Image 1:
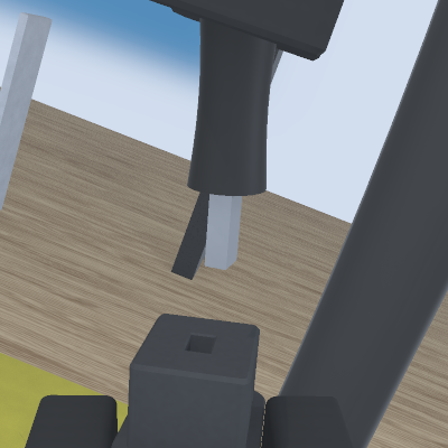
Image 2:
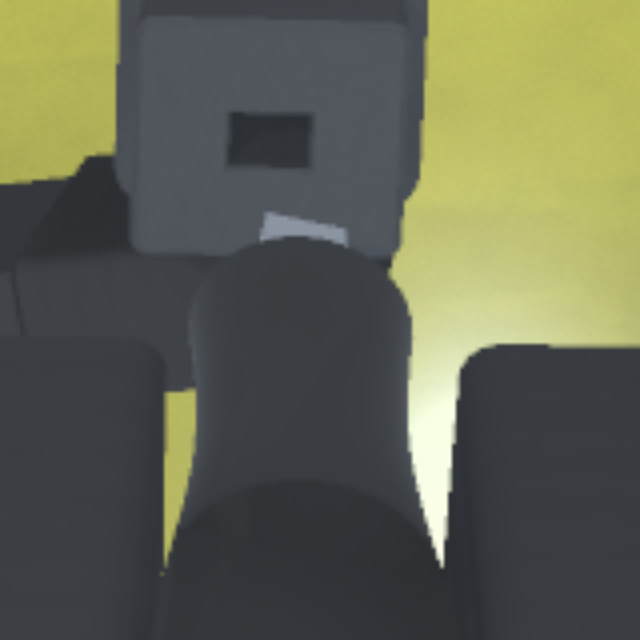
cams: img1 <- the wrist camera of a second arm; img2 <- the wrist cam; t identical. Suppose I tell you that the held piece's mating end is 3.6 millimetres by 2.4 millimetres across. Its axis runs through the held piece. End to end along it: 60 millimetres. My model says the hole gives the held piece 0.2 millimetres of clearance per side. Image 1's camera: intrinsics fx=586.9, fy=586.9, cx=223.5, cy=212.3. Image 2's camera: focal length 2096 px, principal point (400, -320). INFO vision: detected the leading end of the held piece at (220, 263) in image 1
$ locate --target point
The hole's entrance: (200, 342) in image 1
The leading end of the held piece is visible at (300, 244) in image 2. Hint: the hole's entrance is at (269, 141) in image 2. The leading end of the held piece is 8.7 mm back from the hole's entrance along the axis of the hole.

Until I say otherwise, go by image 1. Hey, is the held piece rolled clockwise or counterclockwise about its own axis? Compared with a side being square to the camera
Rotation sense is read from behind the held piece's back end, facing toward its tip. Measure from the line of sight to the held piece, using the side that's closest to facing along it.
clockwise

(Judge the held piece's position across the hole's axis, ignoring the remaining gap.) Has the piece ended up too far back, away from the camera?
Yes

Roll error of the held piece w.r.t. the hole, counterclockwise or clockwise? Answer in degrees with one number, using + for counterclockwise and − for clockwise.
-11

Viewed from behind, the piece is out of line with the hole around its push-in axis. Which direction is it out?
Clockwise

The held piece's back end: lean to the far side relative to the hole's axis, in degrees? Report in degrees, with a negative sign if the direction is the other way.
0
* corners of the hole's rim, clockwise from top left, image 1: (191, 333), (215, 336), (209, 352), (184, 349)
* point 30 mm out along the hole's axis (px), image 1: (221, 56)
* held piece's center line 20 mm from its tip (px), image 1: (236, 71)
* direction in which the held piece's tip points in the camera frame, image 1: [-0.08, 0.97, 0.24]
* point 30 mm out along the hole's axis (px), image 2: (262, 461)
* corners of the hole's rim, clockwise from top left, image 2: (229, 114), (311, 116), (309, 169), (228, 167)
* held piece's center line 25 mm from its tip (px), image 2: (304, 559)
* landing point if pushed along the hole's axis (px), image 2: (299, 169)
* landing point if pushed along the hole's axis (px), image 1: (214, 338)
